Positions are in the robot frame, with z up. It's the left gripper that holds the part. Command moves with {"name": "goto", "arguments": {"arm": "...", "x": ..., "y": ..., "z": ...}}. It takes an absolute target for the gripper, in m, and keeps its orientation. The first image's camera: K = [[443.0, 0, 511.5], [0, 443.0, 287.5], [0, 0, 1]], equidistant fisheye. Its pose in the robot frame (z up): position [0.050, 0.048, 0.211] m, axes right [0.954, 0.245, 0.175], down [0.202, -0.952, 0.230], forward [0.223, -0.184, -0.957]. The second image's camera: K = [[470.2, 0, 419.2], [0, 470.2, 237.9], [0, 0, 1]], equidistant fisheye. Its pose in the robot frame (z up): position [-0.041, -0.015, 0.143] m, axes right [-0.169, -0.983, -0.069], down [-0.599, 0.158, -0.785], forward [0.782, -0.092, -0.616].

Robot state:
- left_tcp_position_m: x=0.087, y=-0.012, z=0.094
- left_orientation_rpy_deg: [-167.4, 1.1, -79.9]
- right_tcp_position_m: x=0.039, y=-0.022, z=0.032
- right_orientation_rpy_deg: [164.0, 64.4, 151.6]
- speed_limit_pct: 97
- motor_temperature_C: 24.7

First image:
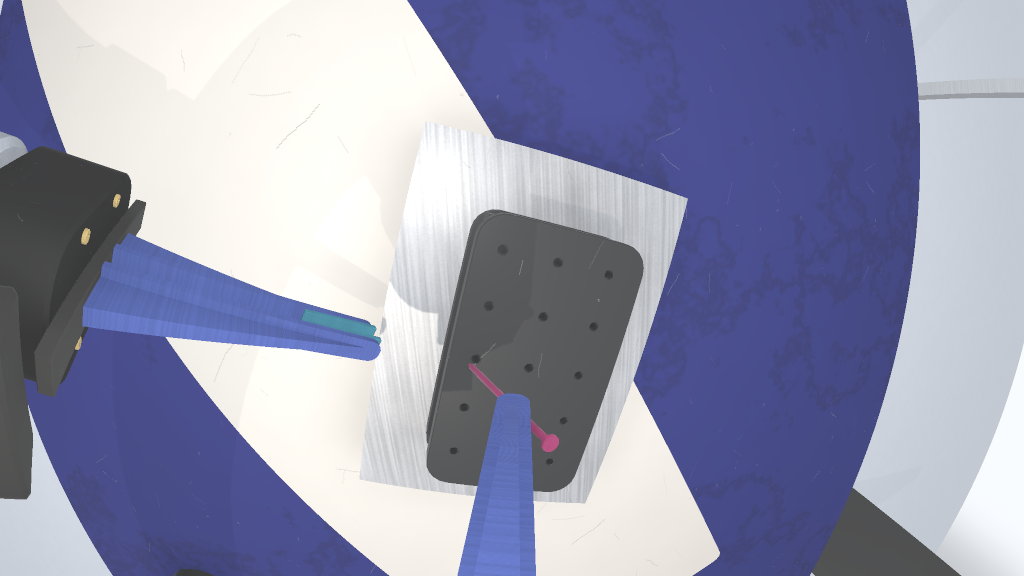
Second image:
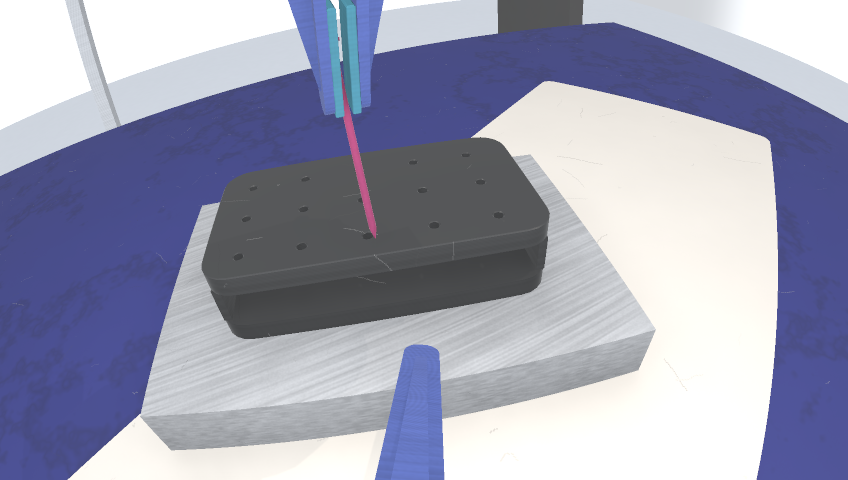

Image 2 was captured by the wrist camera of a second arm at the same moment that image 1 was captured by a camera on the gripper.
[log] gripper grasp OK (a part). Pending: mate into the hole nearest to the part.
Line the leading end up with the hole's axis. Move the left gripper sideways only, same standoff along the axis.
{"name": "goto", "arguments": {"arm": "left", "x": 0.089, "y": -0.010, "z": 0.094}}
